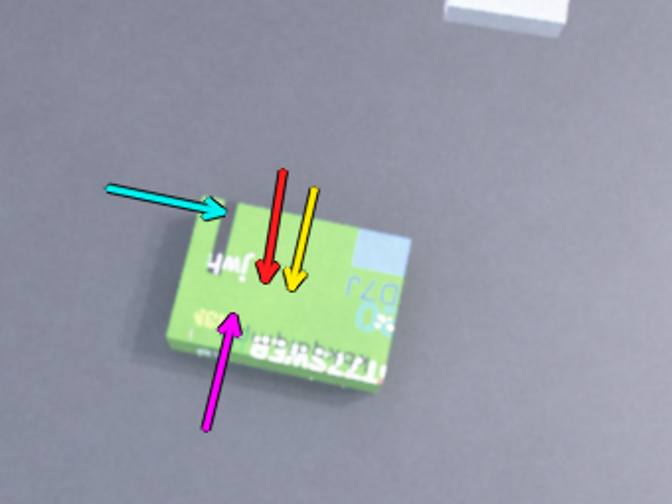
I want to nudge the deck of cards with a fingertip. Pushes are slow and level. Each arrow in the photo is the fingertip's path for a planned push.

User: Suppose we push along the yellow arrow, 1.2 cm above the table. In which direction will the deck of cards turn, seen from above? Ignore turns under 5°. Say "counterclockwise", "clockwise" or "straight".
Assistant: straight
